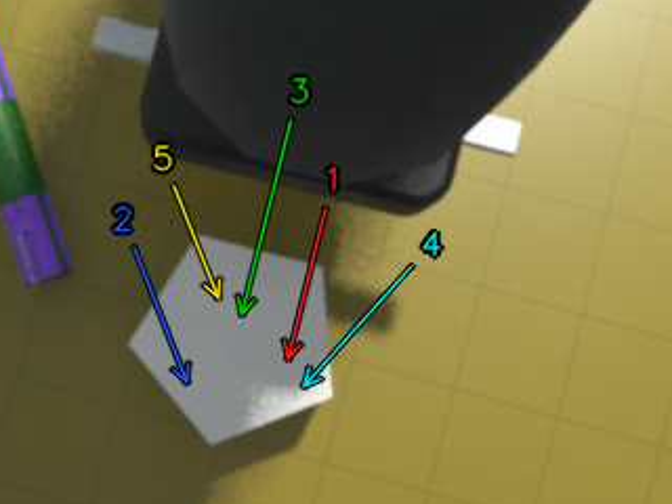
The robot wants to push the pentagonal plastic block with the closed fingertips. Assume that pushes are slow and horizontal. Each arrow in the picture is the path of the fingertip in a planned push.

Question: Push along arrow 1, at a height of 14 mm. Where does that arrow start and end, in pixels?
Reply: From [325, 208] to [288, 358]

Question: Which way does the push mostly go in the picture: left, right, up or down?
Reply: down

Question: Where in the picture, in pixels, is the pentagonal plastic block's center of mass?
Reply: [236, 338]

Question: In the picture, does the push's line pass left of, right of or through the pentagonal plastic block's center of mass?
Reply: Right of it

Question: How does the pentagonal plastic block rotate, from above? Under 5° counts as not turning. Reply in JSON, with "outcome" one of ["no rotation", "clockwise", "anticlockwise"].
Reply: {"outcome": "clockwise"}
